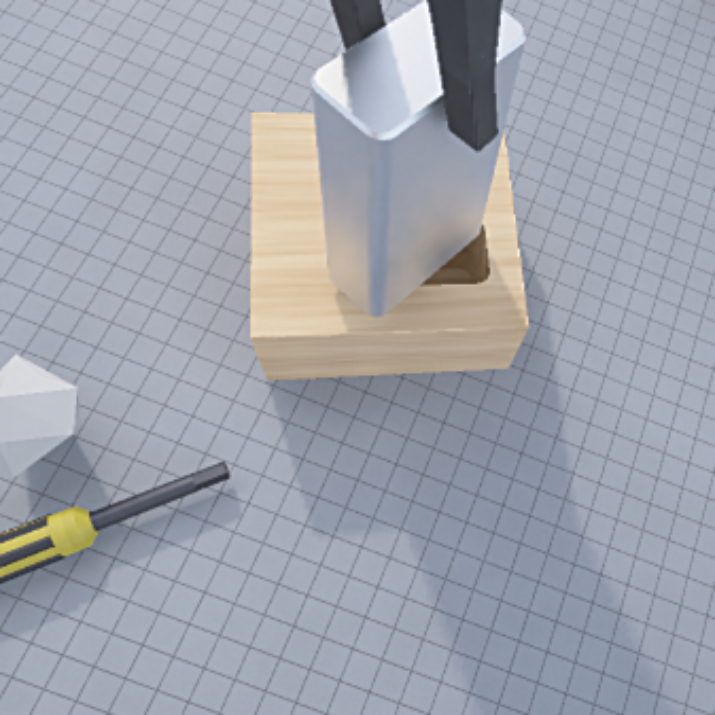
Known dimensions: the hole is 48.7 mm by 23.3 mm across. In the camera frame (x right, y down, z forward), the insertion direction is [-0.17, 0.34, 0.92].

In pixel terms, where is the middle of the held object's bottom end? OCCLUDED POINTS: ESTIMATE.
(406, 251)
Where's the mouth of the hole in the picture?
(410, 251)
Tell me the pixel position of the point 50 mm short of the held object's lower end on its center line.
(415, 146)
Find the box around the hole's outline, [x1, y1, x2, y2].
[329, 217, 491, 287]
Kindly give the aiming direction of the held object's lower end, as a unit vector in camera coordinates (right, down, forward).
[-0.17, 0.41, 0.89]
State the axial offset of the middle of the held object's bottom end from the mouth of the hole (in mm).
2.8 mm
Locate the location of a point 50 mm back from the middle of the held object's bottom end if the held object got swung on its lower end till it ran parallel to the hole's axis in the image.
(415, 158)
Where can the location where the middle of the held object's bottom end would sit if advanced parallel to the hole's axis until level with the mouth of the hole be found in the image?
(406, 255)
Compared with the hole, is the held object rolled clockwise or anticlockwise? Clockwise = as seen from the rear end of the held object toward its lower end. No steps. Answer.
anticlockwise
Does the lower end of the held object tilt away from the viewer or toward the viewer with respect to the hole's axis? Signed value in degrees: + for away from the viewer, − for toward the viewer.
-4.3
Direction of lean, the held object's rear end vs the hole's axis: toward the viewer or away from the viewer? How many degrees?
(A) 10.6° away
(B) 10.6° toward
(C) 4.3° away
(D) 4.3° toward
C
